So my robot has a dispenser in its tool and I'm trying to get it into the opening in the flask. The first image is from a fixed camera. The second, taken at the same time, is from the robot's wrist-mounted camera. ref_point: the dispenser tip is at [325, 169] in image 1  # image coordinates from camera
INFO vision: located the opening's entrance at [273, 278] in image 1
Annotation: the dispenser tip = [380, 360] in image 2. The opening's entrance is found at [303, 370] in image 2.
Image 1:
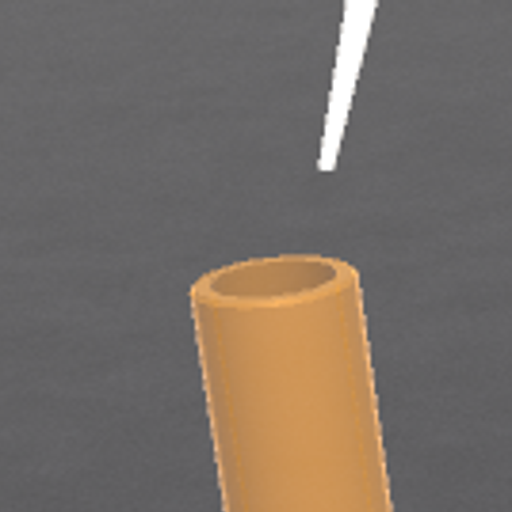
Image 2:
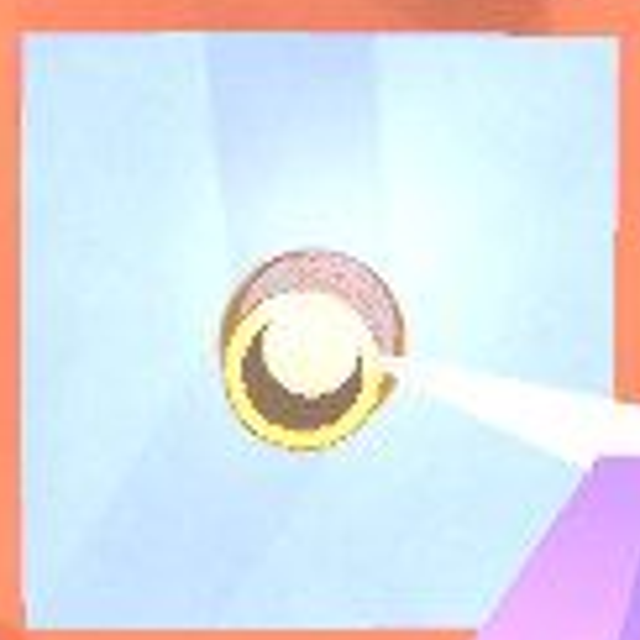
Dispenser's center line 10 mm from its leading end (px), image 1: [350, 51]
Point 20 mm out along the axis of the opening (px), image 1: [237, 39]
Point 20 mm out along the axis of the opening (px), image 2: [299, 381]
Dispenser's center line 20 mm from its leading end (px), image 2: [476, 393]
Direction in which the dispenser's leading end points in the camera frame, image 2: [-0.50, -0.20, 0.84]
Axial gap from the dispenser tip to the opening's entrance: 7.8 mm
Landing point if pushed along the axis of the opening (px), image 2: [378, 357]
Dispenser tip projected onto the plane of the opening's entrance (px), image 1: [338, 260]
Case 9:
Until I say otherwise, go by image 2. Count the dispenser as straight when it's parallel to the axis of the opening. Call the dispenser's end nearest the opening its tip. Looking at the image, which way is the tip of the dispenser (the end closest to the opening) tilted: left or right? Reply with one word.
left
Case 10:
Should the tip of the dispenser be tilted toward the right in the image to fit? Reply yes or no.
yes
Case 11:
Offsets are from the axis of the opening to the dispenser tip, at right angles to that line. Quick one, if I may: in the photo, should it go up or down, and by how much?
Down, 1.0 mm
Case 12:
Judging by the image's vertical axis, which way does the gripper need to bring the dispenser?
Down
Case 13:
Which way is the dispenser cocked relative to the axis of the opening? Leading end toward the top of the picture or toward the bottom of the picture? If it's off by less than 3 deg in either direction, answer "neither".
Up
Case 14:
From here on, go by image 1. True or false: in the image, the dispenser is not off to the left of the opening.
True
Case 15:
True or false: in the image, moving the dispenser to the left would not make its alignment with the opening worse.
True
